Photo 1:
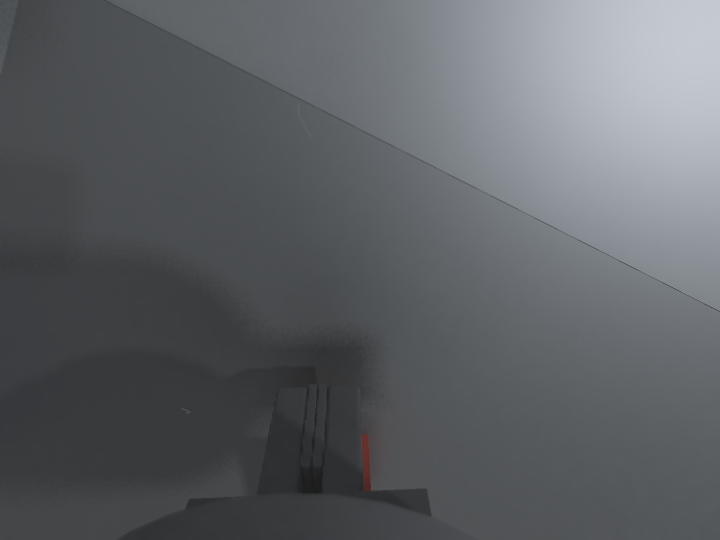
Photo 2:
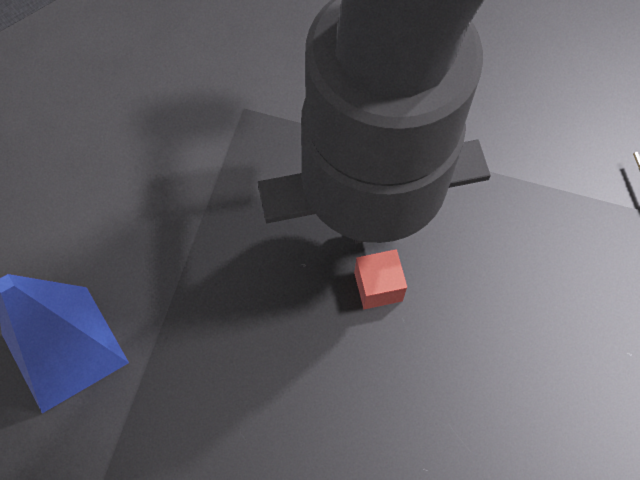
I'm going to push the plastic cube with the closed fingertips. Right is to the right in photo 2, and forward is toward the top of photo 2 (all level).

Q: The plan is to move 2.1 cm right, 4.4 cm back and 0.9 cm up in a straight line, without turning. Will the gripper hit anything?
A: Yes.
